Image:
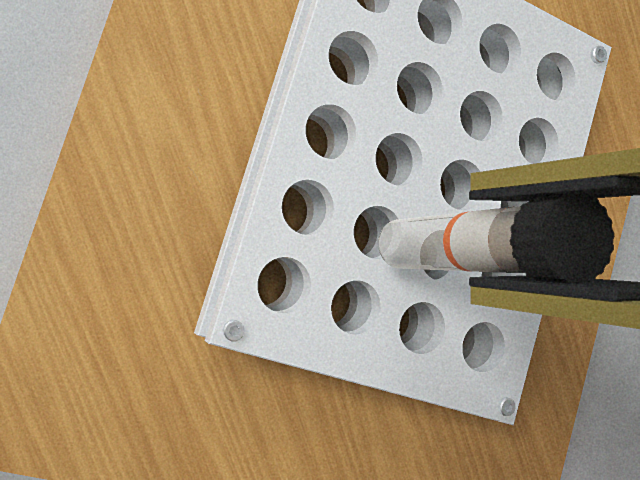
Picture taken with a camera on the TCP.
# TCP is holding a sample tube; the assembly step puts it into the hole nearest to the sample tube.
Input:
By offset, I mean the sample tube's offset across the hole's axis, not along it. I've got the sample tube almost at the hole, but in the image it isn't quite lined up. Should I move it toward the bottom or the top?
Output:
top
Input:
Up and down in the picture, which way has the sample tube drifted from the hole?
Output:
Down
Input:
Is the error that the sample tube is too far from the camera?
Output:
Yes
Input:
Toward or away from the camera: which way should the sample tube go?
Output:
Toward the camera
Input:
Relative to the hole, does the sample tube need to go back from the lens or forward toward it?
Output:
Forward toward the lens, 0.9 mm.
